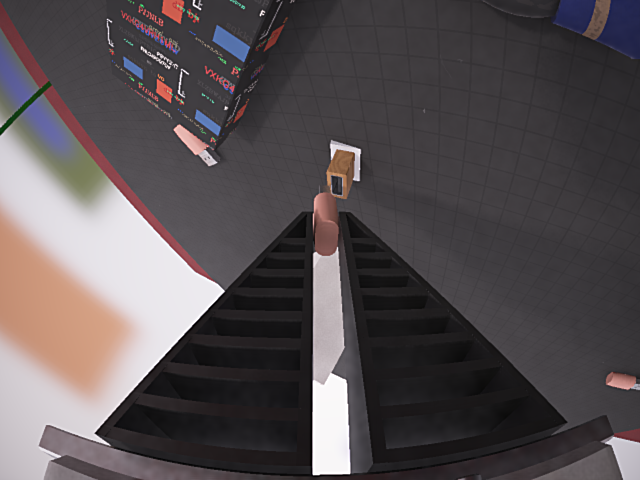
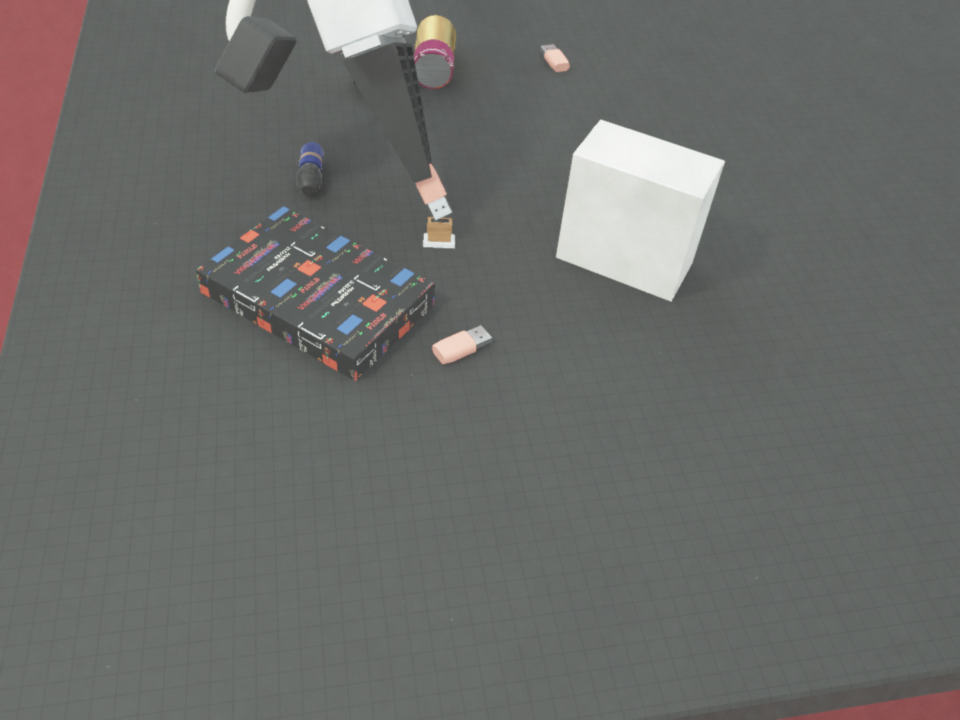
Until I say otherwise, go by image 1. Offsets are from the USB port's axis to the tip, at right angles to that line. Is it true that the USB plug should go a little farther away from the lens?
No
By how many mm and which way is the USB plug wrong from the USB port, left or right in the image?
3.3 mm left
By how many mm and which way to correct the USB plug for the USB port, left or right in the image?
3.3 mm right
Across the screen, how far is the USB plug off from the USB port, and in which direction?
3.3 mm to the left
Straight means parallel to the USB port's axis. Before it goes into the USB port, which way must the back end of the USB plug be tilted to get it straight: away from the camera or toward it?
The back end must be tilted 33° away from the camera.
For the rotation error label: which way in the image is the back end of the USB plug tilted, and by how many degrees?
Right, 10°
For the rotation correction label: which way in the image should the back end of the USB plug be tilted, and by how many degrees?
Left, 10°
